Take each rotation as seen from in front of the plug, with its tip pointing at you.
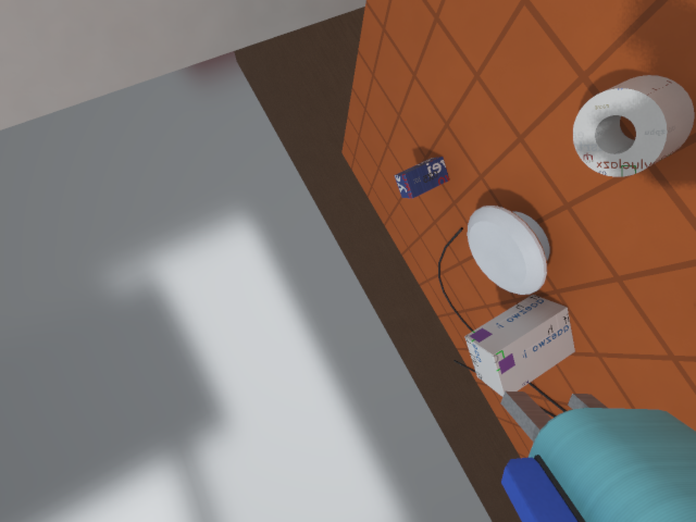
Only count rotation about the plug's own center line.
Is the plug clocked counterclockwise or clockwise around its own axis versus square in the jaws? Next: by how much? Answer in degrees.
counterclockwise, 10°

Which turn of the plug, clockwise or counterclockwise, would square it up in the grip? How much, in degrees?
clockwise, 10°
